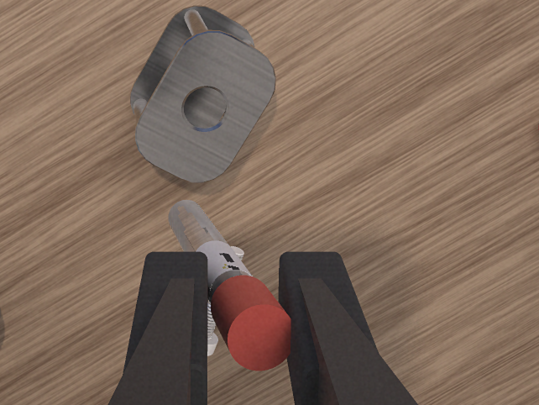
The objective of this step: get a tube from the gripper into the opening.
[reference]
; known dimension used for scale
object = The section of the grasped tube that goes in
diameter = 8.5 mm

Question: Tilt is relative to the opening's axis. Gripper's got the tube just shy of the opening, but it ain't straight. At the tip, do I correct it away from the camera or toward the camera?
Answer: Toward

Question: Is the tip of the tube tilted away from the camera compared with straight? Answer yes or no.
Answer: yes

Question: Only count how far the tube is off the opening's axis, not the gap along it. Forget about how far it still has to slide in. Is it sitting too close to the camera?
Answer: No

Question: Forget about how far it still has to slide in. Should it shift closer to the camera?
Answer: Yes

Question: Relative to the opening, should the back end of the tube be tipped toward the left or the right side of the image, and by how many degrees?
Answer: Toward the left side, 5.7 degrees

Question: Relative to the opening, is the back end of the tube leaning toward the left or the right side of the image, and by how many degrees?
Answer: Toward the right side, 5.7 degrees

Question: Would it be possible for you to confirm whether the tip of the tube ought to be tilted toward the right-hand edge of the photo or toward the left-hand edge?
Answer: It ought to be tilted toward the right-hand edge.

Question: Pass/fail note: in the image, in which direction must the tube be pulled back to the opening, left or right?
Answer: Right

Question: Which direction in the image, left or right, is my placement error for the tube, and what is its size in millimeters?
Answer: Left, 13 mm

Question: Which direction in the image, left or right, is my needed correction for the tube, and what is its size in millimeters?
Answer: Right, 13 mm
